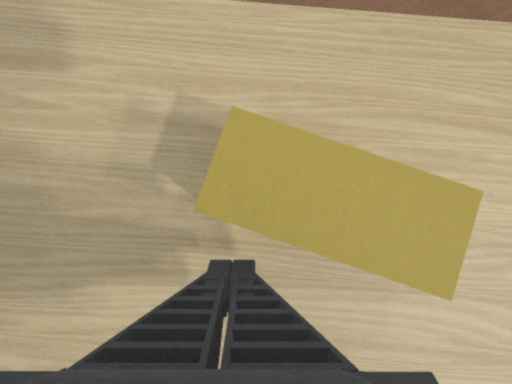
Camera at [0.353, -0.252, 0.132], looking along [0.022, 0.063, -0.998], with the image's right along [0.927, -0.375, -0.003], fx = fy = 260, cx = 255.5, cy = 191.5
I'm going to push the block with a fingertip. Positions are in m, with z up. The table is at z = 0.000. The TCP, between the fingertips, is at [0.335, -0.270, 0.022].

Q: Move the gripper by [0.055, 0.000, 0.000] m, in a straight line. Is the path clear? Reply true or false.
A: false
